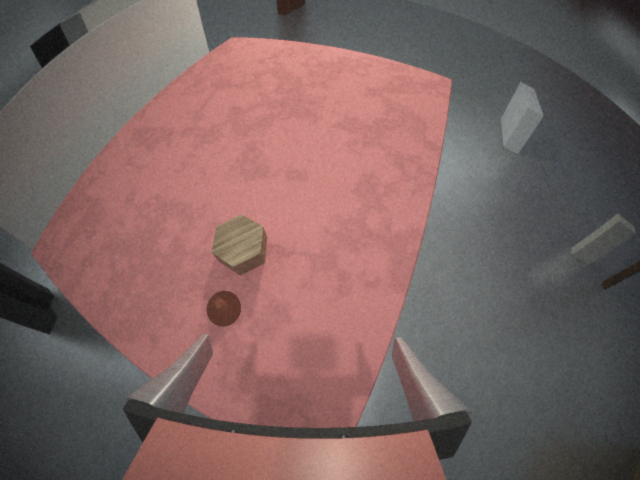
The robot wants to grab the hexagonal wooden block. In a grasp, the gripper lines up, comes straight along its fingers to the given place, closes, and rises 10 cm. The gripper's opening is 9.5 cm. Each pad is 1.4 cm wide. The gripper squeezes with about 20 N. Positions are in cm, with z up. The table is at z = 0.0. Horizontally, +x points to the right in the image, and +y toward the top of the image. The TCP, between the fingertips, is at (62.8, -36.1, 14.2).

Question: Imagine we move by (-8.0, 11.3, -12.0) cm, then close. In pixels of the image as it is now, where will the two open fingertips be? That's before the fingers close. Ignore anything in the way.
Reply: (197, 247) and (279, 247)

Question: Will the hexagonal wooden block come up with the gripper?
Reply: Yes
